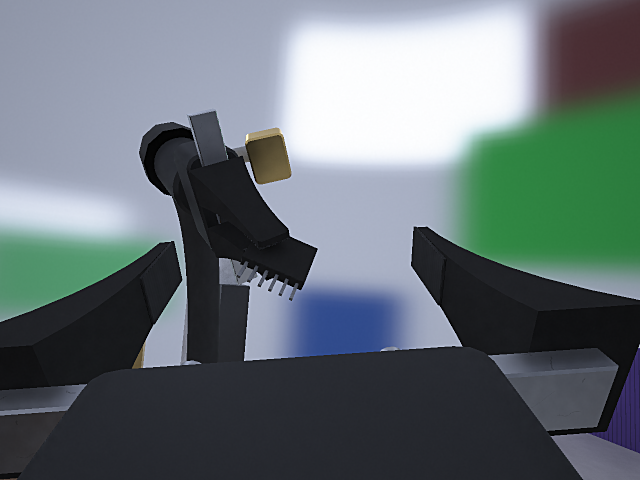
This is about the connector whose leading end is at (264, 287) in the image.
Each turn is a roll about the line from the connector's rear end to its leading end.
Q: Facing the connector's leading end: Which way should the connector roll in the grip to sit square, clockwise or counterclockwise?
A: Counterclockwise
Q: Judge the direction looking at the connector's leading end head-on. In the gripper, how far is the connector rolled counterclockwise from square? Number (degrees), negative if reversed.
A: -27
